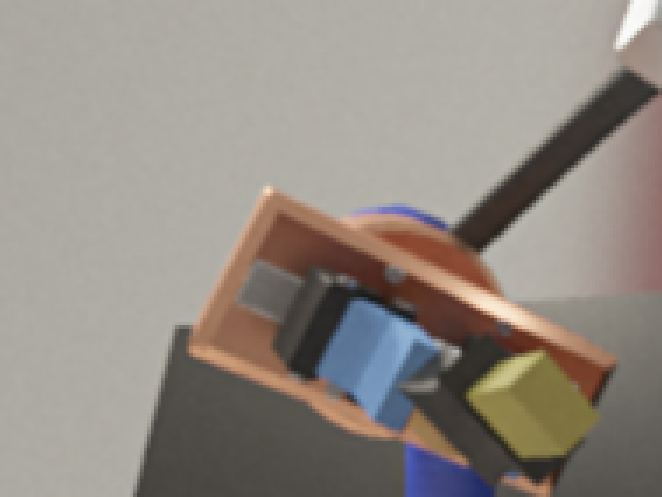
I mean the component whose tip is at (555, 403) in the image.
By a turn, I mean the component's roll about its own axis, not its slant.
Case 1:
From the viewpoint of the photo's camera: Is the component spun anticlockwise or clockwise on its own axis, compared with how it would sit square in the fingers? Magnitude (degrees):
clockwise, 24°
